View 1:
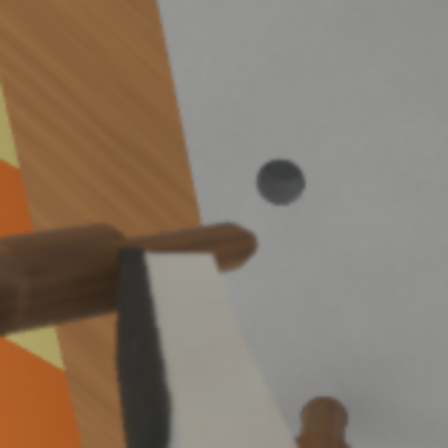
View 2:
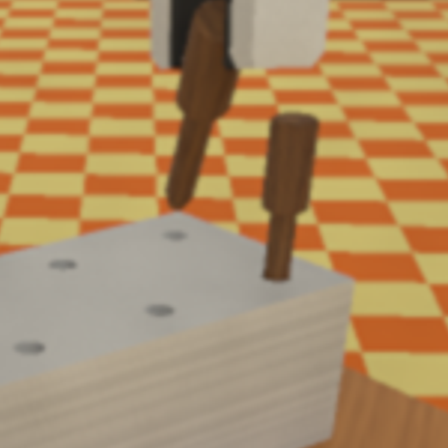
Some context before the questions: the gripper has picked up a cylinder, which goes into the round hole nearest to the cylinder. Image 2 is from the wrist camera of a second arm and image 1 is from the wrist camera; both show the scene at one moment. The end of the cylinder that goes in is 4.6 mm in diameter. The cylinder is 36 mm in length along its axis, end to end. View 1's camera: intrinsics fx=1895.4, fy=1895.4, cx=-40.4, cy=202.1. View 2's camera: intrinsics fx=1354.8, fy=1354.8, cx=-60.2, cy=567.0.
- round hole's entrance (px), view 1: (280, 182)
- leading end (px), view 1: (245, 243)
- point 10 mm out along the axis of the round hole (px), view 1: (273, 212)
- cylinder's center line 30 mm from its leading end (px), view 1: (35, 280)
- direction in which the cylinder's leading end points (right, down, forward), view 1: [0.68, -0.08, 0.73]
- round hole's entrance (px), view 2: (159, 310)
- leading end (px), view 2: (176, 204)
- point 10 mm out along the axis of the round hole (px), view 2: (163, 251)
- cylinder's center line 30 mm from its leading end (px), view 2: (215, 53)
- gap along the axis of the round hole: 1.81 cm
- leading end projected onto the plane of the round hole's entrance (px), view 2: (168, 314)
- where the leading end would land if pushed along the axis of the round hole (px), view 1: (260, 186)
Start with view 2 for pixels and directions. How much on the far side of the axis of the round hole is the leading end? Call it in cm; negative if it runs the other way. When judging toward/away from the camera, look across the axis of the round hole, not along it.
-0.14
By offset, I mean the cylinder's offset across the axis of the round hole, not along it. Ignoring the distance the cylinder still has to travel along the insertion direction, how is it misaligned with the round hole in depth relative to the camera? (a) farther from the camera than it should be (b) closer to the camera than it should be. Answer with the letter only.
b
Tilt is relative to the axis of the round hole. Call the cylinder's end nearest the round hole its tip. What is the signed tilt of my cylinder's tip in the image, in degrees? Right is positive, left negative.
-7°
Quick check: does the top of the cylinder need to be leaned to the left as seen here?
Yes.
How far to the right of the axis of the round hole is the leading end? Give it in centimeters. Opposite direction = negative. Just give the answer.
+0.15
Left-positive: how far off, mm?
-1.5 mm
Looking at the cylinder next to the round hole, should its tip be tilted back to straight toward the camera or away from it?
Its tip should be tilted back toward the camera.
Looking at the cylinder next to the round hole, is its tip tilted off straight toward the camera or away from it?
Its tip is tilted off away from the camera.
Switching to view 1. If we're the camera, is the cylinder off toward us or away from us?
away from us
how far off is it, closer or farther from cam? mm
farther, 0.9 mm
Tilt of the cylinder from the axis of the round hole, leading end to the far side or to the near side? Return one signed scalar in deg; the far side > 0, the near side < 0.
+3
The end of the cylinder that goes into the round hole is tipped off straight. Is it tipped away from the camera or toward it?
away
